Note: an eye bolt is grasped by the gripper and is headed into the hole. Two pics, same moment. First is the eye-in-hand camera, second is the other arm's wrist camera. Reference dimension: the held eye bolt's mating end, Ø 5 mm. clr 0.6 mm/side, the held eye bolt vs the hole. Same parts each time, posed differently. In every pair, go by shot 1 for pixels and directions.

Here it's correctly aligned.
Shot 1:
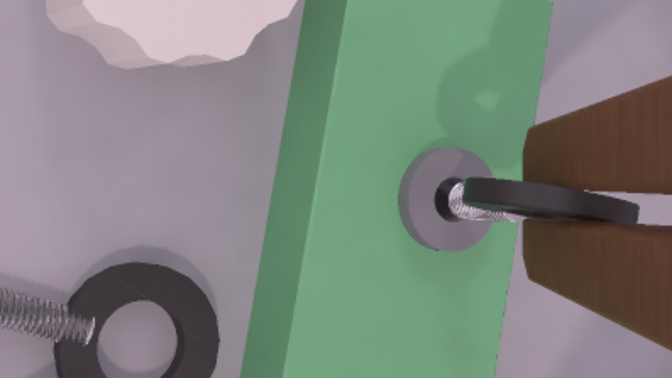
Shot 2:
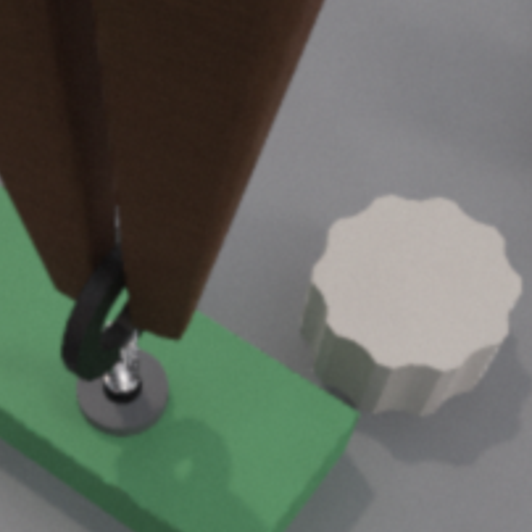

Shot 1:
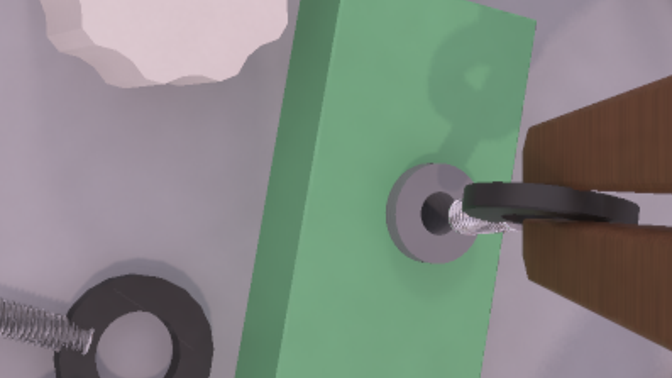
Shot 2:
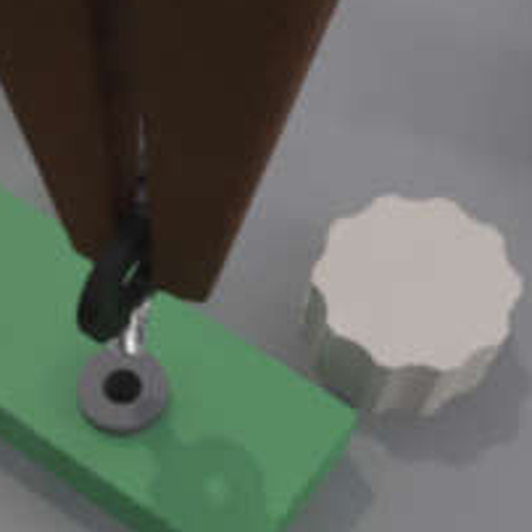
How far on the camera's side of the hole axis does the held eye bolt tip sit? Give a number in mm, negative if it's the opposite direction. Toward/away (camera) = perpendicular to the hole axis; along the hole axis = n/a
2.2

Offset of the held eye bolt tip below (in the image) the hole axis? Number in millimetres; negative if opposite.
0.1

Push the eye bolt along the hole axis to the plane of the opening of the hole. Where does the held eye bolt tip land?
[426, 213]

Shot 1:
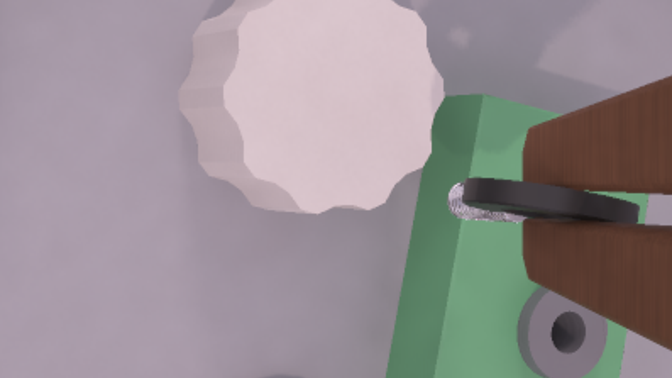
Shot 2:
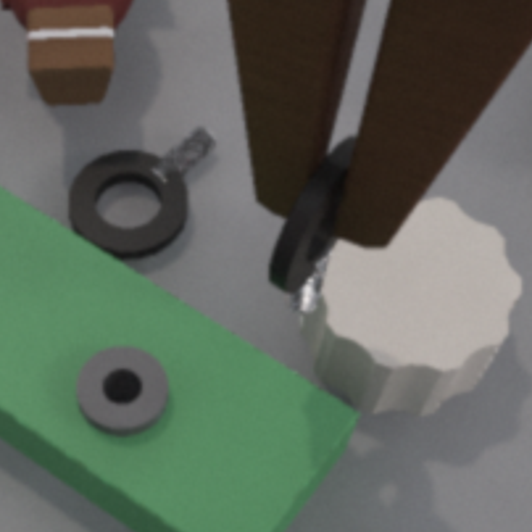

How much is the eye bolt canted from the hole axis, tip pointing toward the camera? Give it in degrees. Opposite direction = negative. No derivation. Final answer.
0.0

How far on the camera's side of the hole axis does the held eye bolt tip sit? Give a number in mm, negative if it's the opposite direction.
24.2

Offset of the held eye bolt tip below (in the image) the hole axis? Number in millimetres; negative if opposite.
-16.4

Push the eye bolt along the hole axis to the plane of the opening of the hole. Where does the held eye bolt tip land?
[440, 199]
